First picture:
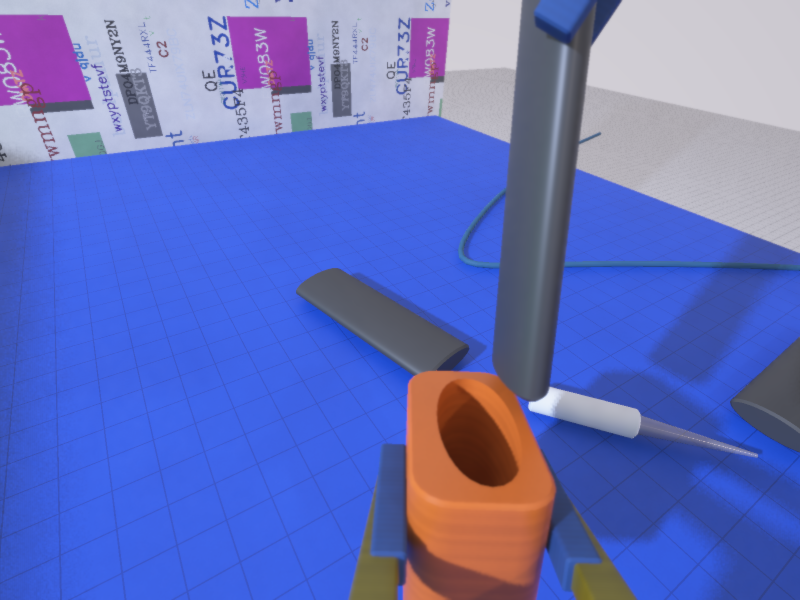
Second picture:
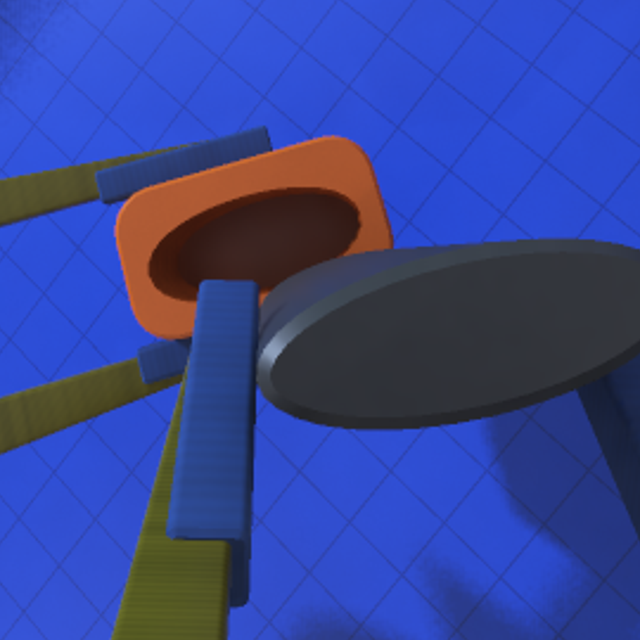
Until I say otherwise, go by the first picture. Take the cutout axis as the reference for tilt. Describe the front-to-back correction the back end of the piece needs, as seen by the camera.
Leaning toward the camera

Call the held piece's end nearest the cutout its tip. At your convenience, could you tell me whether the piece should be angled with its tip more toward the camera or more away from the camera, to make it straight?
Away

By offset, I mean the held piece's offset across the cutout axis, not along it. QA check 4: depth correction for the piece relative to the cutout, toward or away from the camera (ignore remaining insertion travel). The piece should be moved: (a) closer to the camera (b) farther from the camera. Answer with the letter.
a

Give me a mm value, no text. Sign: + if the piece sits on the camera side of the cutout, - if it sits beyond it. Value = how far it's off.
-20.2

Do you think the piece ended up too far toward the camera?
No

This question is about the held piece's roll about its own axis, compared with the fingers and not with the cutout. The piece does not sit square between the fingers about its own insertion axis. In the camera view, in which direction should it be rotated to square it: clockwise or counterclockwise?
Clockwise

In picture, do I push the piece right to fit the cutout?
No

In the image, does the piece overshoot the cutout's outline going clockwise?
Yes.
